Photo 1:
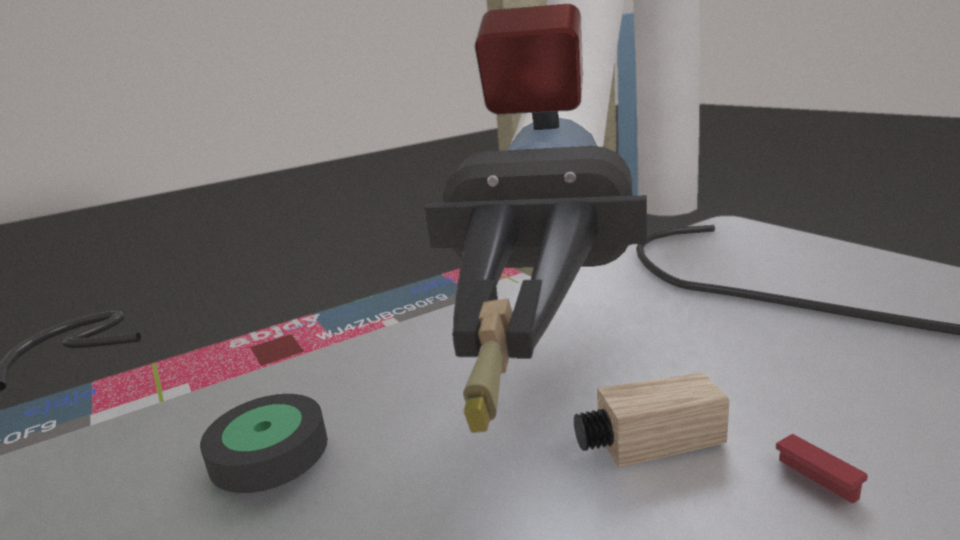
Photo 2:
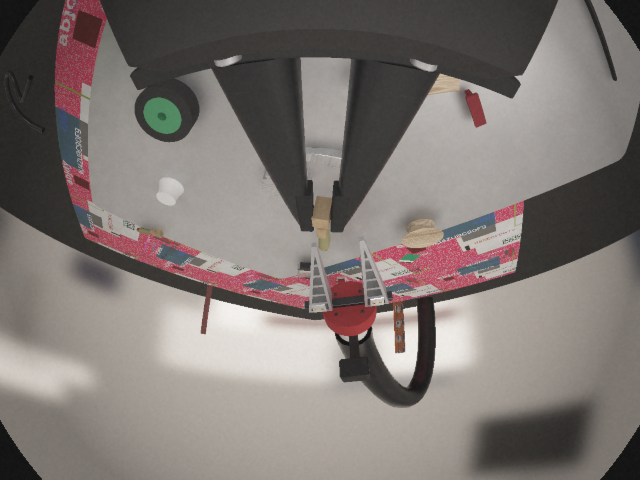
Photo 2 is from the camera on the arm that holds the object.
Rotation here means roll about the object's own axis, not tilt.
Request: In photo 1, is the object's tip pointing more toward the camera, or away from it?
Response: Toward
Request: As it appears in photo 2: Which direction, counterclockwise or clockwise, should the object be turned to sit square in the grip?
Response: Counterclockwise
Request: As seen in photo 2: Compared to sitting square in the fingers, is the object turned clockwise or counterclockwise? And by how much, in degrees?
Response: 9° clockwise
